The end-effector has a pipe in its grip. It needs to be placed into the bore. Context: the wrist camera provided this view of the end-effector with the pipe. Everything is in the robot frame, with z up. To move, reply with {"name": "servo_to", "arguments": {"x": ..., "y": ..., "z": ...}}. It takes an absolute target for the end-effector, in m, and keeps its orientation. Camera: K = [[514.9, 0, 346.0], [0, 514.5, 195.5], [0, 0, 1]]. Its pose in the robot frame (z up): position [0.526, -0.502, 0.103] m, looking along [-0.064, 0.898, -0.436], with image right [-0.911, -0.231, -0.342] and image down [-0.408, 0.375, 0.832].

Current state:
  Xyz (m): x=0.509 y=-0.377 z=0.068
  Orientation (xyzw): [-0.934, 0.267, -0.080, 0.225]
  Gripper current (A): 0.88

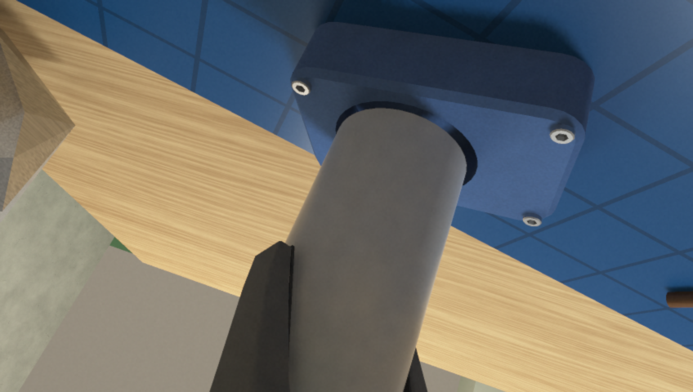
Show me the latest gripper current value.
0.88 A
